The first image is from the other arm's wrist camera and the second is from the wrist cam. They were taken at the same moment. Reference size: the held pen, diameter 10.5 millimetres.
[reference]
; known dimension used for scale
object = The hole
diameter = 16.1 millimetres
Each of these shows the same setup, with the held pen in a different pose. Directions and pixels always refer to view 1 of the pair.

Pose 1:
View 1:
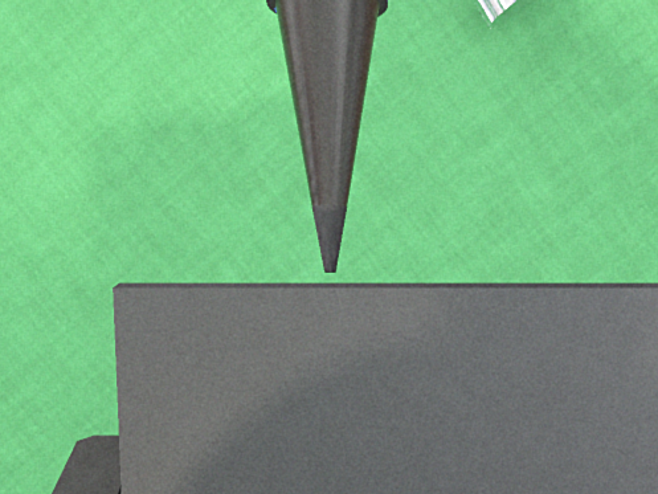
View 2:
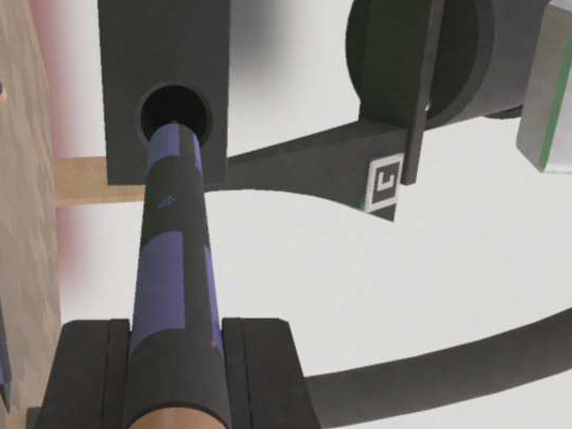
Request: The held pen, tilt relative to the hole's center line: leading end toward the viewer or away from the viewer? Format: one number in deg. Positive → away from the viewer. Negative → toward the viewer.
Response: 0
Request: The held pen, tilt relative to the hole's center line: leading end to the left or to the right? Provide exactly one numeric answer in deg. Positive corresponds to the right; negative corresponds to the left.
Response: 0
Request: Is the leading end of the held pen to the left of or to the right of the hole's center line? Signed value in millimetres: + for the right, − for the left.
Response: 0.0
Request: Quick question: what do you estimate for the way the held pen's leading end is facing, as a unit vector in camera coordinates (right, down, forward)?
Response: [0.00, 0.99, 0.14]

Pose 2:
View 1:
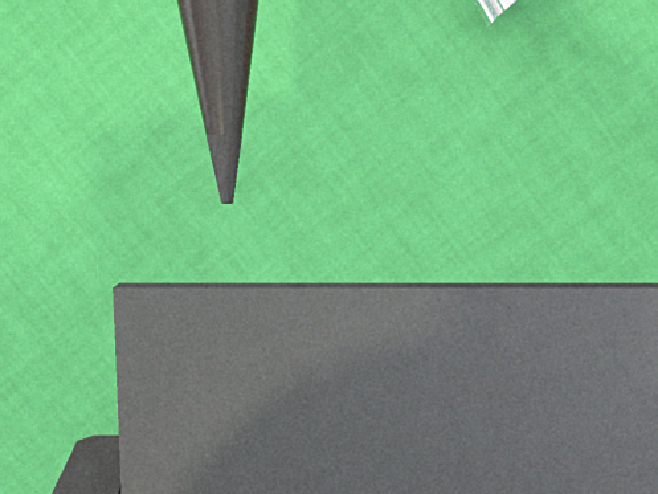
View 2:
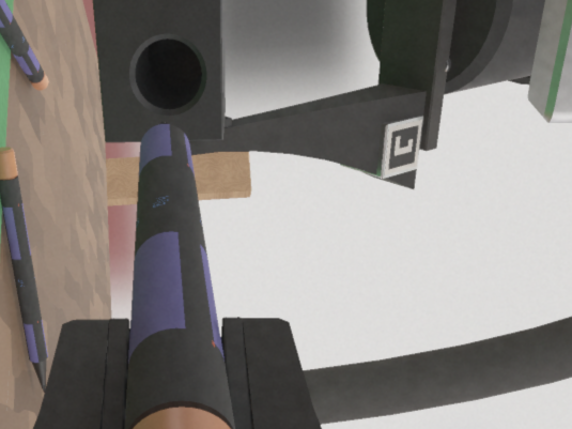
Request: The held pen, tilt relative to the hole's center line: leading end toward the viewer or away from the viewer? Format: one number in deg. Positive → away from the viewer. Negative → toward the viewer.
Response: +6
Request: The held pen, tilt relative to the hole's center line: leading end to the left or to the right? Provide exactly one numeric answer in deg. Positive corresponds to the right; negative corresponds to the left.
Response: +1
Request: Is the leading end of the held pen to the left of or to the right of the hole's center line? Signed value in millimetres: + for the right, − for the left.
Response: -9.0
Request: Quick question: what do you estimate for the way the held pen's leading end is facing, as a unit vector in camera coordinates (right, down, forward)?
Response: [0.00, 0.97, 0.24]

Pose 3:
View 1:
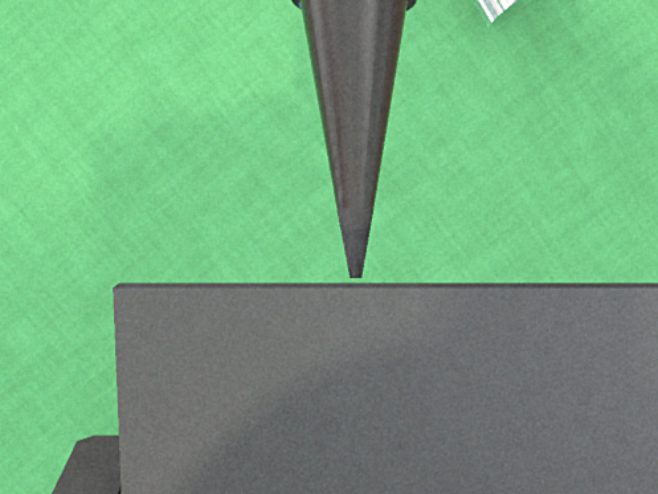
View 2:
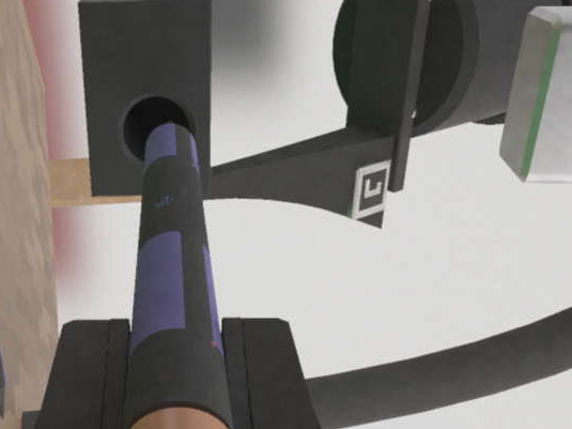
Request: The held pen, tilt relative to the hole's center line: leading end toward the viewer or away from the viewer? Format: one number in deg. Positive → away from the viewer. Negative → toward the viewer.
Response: 0
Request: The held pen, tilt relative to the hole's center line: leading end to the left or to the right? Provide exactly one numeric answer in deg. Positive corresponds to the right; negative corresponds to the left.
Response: 0
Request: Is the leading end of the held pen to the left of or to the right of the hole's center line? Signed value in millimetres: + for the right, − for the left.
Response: +2.2
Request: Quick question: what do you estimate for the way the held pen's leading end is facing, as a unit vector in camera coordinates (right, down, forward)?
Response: [0.00, 0.99, 0.14]
